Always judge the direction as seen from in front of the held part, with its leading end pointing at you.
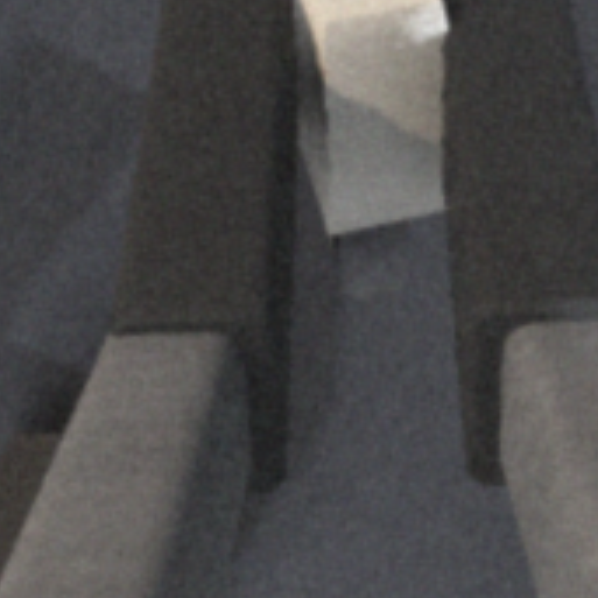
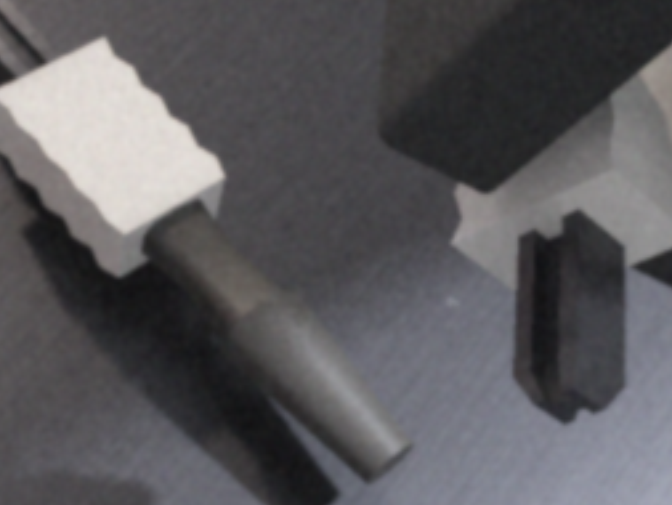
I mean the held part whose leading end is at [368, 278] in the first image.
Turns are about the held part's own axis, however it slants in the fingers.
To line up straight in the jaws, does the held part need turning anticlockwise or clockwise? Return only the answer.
anticlockwise
